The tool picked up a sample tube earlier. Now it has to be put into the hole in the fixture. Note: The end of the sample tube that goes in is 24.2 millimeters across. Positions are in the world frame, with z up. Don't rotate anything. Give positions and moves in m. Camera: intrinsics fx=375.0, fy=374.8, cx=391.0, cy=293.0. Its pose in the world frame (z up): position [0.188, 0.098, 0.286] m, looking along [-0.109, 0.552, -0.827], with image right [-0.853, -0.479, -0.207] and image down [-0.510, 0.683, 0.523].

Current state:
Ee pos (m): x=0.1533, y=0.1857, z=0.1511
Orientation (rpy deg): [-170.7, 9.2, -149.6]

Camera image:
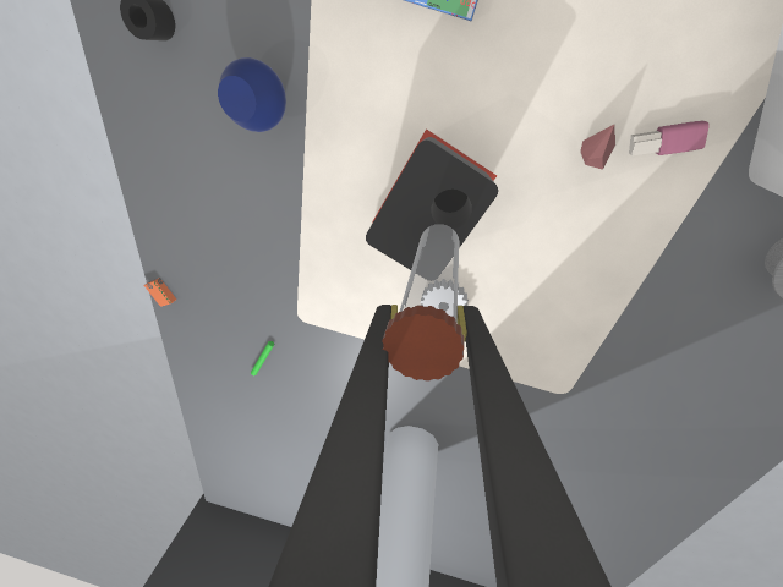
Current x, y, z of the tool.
x=0.1533, y=0.1857, z=0.1511
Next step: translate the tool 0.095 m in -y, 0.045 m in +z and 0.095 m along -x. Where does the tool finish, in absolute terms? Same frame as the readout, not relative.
x=0.0583, y=0.0907, z=0.1961
